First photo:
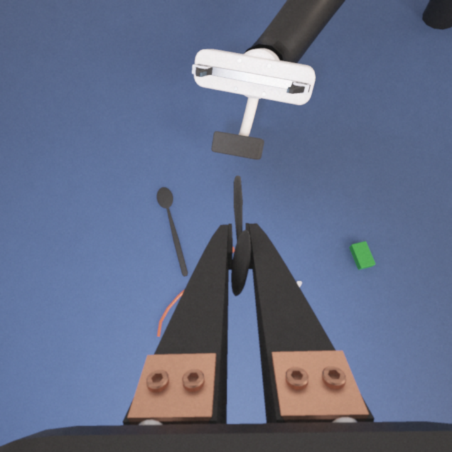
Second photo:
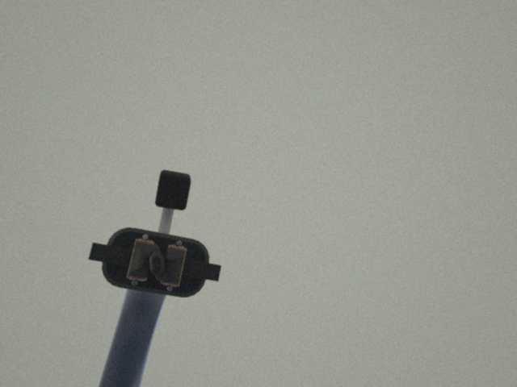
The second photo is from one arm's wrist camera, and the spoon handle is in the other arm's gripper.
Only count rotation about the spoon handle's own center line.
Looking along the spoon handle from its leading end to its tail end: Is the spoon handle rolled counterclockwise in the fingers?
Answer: yes
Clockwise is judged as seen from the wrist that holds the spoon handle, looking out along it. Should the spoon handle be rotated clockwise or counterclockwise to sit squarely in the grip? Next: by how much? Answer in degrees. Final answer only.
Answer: 17° counterclockwise
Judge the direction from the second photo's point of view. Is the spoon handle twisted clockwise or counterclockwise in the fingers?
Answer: counterclockwise
